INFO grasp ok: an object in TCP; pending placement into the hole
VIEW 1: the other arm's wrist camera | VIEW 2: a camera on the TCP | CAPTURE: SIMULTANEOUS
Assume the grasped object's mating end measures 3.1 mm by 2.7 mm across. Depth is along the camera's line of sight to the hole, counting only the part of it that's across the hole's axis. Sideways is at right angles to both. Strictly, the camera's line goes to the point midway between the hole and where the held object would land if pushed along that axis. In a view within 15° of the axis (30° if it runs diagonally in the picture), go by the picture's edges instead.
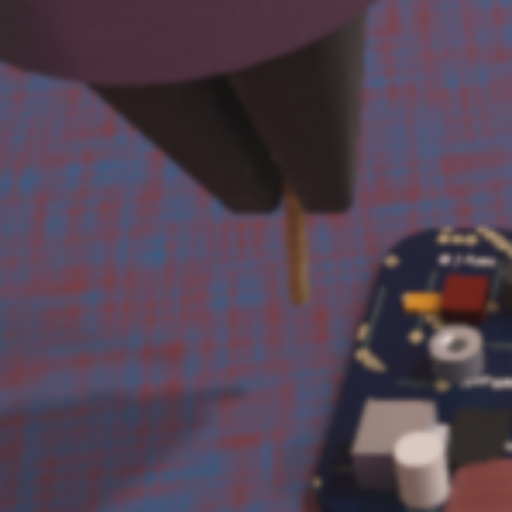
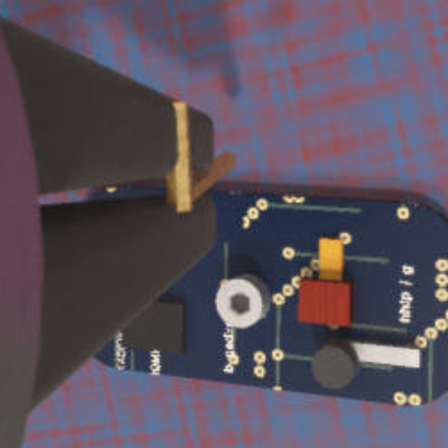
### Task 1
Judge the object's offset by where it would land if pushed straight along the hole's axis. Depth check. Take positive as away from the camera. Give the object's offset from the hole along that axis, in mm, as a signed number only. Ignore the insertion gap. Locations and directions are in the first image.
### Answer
+6.8
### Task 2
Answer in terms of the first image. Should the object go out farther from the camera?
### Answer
No
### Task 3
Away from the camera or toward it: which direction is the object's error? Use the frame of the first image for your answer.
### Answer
Away from the camera.
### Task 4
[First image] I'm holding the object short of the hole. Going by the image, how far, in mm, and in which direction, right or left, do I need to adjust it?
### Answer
21.5 mm, right
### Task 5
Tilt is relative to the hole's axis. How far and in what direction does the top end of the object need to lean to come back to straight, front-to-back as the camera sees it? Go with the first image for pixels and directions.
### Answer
7° toward the camera
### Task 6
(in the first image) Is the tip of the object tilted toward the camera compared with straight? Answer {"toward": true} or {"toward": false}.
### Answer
{"toward": true}
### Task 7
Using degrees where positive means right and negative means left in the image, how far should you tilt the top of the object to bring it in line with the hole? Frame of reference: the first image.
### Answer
-6°
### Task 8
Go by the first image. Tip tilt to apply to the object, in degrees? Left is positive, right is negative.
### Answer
-6°
